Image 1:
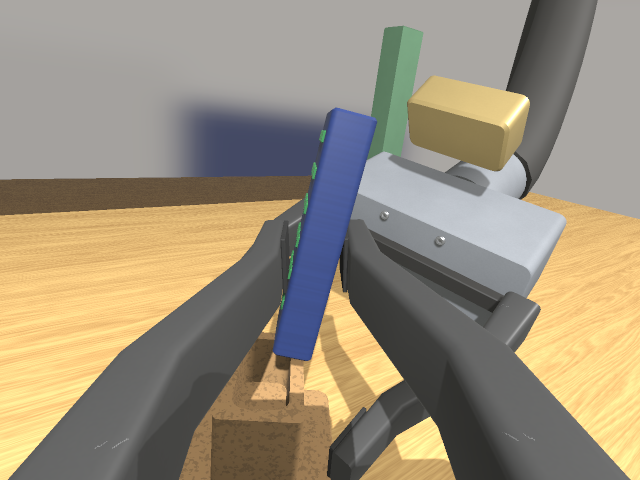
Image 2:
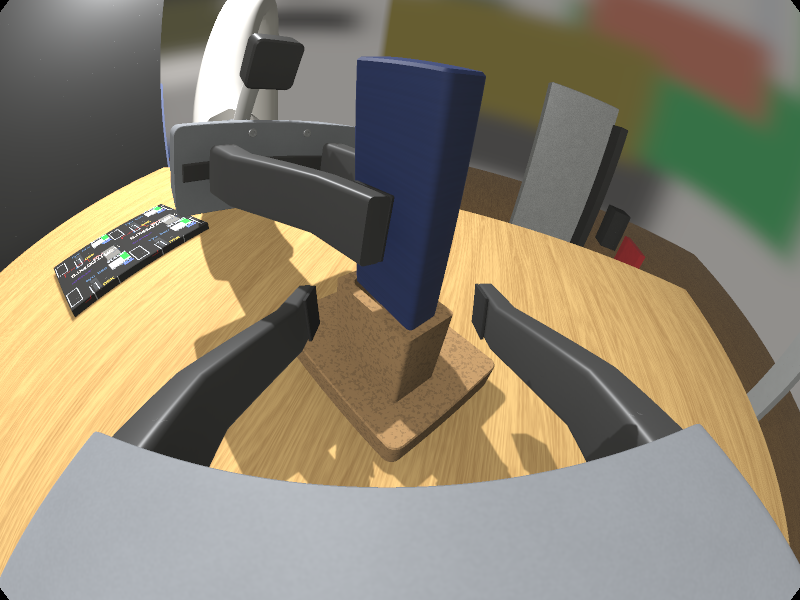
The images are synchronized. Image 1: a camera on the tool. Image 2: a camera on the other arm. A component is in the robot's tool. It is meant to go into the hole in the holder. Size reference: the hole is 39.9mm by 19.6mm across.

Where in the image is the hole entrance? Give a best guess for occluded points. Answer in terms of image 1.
(264, 369)
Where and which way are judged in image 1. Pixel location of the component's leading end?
(293, 334)
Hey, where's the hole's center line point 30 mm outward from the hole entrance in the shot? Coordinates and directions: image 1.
(270, 300)
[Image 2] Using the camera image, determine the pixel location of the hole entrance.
(393, 295)
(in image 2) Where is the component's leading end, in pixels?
(394, 297)
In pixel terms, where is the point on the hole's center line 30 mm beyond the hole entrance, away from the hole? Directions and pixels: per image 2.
(402, 237)
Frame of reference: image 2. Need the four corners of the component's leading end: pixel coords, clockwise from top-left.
(357, 280), (381, 268), (433, 315), (409, 331)
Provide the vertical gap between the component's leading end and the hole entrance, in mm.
10 mm
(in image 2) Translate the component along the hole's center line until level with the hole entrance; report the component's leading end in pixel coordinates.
(391, 315)
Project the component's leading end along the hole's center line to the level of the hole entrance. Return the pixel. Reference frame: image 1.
(290, 355)
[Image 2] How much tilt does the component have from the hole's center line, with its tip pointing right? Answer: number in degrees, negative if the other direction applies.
3
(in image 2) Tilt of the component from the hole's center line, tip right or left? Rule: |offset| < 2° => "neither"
Right
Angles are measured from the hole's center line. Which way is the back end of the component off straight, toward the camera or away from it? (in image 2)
Toward the camera, by 8°.
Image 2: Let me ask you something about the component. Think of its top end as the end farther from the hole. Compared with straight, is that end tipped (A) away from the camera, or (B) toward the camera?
B
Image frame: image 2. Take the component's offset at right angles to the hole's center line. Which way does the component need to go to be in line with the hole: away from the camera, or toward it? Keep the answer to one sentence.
It needs to go away from the camera.
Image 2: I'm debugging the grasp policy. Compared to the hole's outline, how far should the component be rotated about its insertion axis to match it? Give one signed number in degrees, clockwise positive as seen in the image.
-2°
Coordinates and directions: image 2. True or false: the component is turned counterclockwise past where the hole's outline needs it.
False
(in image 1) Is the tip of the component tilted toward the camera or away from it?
toward
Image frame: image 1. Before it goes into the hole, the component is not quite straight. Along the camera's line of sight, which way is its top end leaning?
Away from the camera
